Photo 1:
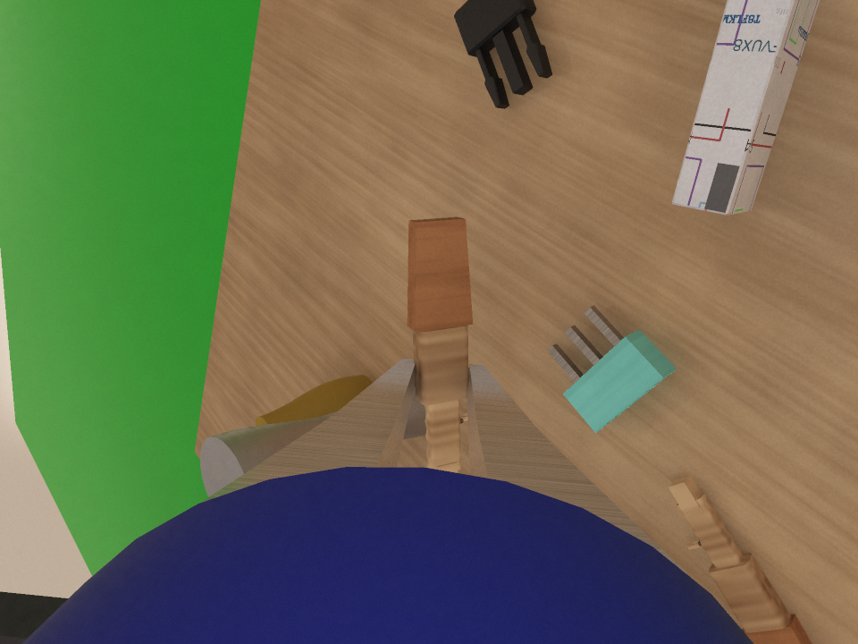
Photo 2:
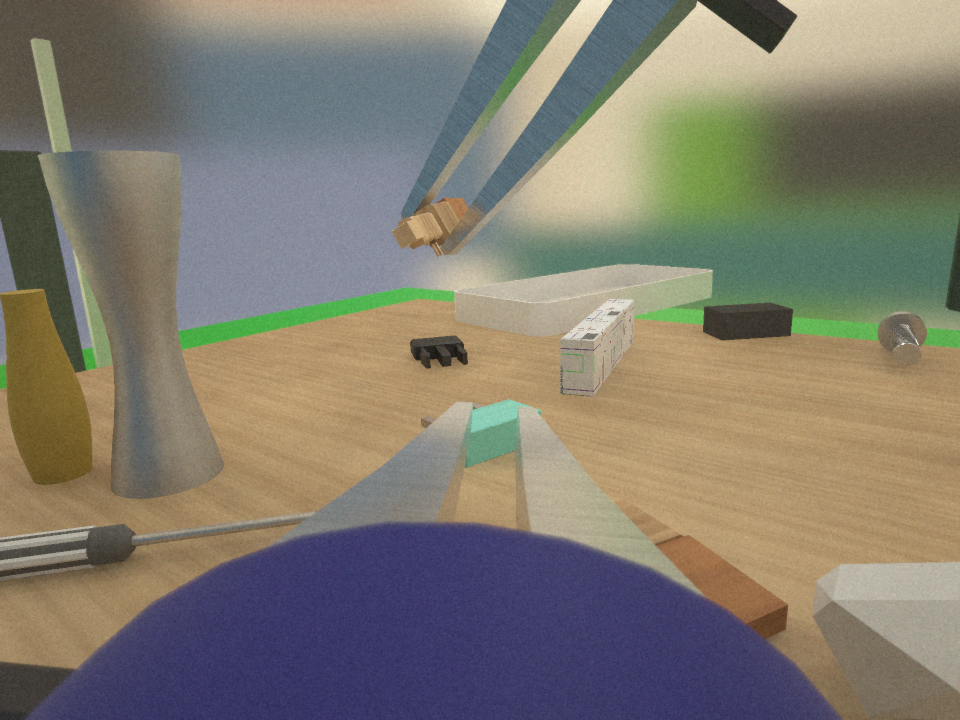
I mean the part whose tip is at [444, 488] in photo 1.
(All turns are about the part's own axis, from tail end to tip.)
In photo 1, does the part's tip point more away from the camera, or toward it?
Away
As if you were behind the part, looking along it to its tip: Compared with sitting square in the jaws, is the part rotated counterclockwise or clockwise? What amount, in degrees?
23.6° counterclockwise
